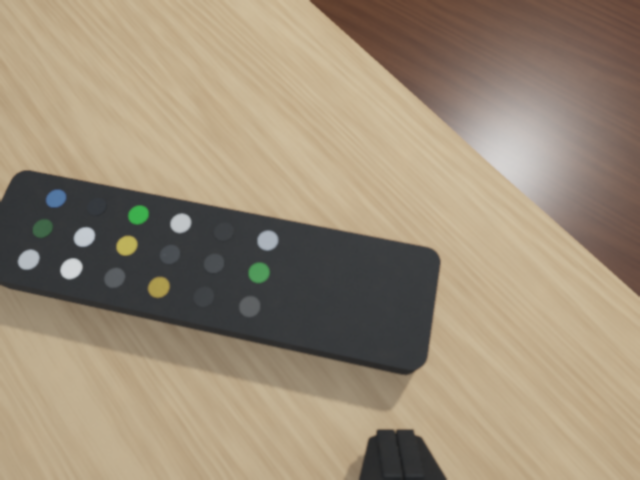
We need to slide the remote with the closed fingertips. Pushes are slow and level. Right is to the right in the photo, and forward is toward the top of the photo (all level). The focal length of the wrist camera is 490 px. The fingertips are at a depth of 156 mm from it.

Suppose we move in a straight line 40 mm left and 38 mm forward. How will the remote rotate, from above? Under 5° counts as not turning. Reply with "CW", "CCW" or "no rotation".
CCW

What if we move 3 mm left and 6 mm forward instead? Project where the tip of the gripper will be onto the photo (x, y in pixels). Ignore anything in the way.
[383, 422]
